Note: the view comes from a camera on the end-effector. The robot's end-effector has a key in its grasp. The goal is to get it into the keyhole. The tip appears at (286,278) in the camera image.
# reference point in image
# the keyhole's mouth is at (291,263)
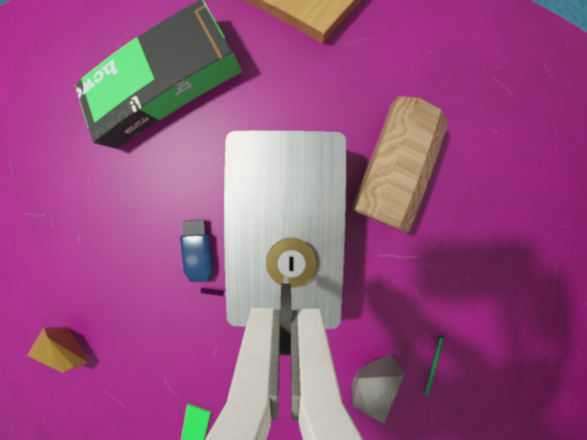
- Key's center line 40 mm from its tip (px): (285,324)
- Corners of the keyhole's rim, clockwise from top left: (289,256), (294,256), (293,271), (288,271)
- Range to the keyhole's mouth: 14.3 cm
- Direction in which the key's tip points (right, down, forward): [-0.02, -0.13, 0.99]
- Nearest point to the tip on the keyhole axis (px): (289,276)
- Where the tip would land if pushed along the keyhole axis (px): (288,265)

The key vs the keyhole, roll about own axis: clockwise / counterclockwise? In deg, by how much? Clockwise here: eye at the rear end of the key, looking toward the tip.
0 degrees

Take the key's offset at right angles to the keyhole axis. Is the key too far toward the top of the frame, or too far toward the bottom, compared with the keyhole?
Too far toward the bottom

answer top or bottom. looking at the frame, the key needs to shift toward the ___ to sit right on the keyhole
top

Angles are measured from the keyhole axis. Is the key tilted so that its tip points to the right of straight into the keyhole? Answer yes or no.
no

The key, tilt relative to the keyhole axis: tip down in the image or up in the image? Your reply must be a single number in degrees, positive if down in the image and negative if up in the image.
-4

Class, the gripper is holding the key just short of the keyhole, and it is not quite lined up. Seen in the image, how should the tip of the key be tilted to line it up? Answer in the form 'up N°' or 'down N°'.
down 4°
